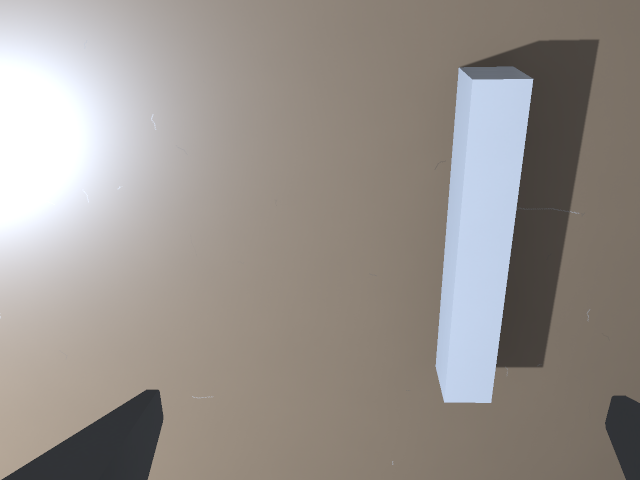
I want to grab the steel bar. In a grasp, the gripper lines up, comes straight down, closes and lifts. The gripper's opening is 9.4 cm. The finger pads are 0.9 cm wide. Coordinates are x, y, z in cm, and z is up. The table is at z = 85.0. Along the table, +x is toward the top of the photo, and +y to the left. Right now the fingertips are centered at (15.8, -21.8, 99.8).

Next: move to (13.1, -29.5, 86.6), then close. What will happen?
It's held firmly, and lifts cleanly.

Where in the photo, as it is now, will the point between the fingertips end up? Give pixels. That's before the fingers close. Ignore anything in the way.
(540, 249)

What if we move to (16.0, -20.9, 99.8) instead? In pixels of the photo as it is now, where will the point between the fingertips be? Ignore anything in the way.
(339, 396)

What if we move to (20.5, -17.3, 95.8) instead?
(192, 133)
